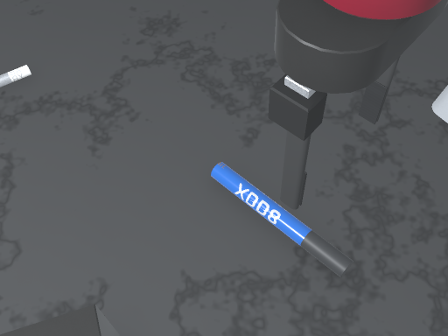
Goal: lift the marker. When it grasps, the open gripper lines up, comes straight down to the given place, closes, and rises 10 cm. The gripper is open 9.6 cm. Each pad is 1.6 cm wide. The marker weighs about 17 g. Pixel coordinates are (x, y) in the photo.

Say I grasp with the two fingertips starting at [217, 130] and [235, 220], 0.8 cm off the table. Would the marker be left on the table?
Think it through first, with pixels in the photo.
Way in: clear.
The fingers overlap it by 0.9 cm from their tips.
They meet a corner or a slope.
That's too steep for friction to hold.
Answer: Yes
